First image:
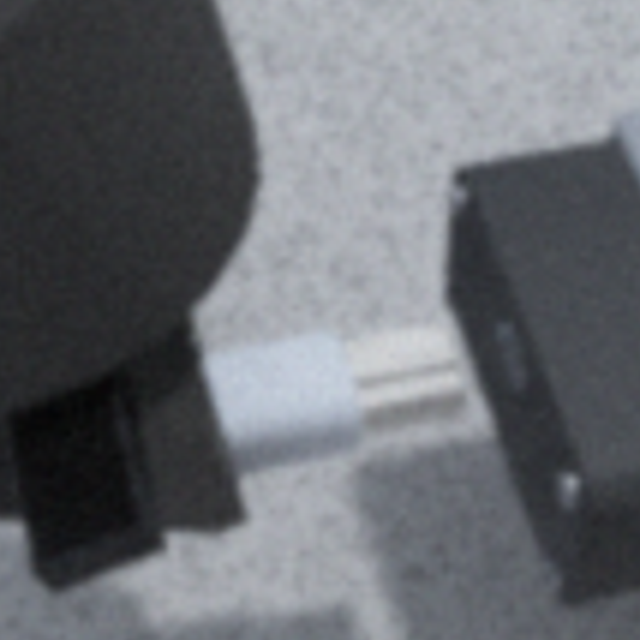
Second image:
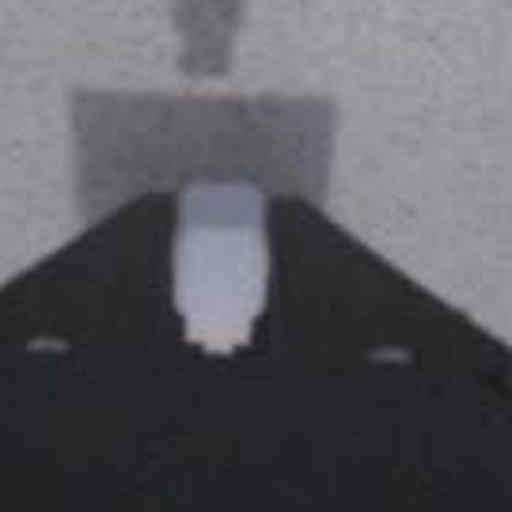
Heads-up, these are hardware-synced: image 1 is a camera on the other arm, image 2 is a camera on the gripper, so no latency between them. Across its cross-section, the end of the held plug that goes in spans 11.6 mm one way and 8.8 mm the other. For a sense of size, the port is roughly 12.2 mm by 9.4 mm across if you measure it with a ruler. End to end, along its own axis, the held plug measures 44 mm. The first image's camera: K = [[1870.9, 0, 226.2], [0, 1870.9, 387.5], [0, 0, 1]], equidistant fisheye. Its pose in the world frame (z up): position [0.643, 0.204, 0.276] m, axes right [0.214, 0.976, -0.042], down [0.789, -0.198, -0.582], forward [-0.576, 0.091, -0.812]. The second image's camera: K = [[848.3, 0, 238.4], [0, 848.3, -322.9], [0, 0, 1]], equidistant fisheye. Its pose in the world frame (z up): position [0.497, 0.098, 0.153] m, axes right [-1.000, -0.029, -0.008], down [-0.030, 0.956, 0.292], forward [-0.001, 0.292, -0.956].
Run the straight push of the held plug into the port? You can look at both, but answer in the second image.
Yes. It's lined up and straight, so slide it straight in.
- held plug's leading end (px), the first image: (451, 368)
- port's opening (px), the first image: (510, 356)
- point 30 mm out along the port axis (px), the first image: (305, 398)
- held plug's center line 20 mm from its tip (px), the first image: (313, 396)
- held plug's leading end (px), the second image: (218, 329)
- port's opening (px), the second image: (218, 348)
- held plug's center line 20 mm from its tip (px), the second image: (220, 280)
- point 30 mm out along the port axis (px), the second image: (220, 277)
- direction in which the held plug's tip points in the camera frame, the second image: [-0.03, 0.96, 0.29]
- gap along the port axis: 8.8 mm
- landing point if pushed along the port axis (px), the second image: (218, 348)
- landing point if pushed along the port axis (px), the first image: (510, 356)
